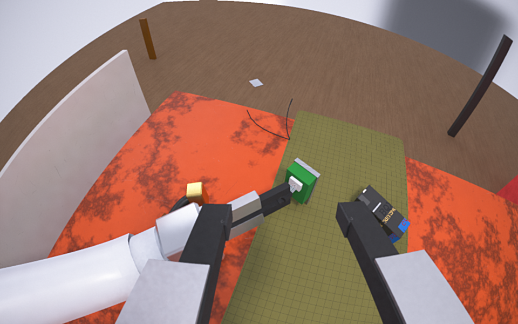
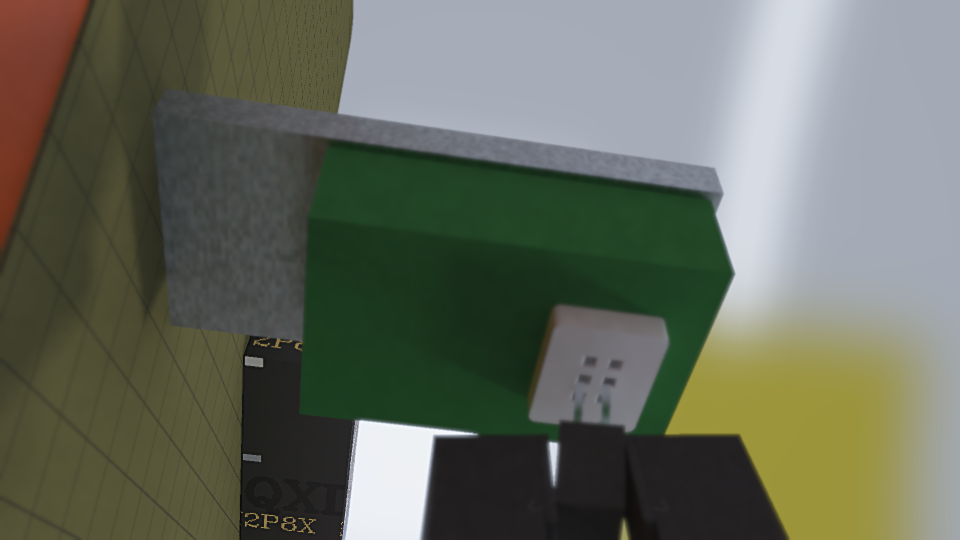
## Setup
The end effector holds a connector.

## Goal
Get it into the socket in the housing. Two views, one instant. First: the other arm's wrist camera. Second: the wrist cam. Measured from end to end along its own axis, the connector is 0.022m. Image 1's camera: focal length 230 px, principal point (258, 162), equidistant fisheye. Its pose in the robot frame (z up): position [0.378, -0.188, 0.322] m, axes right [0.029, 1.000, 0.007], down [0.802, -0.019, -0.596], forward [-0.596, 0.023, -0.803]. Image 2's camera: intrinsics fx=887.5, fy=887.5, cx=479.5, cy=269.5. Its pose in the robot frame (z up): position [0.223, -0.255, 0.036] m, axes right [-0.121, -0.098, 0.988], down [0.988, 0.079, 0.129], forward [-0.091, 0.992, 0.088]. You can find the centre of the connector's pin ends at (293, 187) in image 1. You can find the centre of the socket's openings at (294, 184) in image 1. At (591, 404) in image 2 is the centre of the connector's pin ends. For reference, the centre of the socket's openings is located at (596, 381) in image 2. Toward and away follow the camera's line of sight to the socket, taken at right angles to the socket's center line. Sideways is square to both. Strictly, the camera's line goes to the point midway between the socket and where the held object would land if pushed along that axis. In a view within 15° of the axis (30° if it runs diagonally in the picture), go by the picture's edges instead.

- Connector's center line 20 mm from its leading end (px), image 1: (283, 197)
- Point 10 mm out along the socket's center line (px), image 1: (289, 189)
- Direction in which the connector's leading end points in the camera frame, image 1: [0.70, -0.63, 0.33]
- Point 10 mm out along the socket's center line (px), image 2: (603, 438)
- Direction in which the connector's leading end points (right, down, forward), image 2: [0.13, -0.60, 0.79]
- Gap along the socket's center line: 3.3 mm
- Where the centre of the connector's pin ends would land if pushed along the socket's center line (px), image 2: (589, 386)
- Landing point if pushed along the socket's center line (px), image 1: (295, 185)
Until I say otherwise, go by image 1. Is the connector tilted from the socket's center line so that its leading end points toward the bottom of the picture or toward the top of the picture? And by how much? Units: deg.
Up, 1°
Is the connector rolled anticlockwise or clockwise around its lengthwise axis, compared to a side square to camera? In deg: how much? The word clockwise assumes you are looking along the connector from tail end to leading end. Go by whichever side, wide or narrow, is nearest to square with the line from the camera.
Hard to tell from this view: probably between 0° and 76° anticlockwise. I'd look again from closer, or from another side.
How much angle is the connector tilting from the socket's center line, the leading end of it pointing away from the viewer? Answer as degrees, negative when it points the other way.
-7
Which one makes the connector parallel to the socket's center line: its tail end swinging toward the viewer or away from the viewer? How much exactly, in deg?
Toward, 7°
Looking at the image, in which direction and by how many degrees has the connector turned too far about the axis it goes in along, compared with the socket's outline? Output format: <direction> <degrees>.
counterclockwise 10
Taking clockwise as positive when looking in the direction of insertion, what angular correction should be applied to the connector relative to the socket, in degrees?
10°
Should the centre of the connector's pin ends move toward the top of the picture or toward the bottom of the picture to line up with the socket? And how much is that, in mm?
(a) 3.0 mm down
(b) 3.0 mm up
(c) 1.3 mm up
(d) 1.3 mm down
c
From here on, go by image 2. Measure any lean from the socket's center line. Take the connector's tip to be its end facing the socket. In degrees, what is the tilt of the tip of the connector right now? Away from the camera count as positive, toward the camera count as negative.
+3°
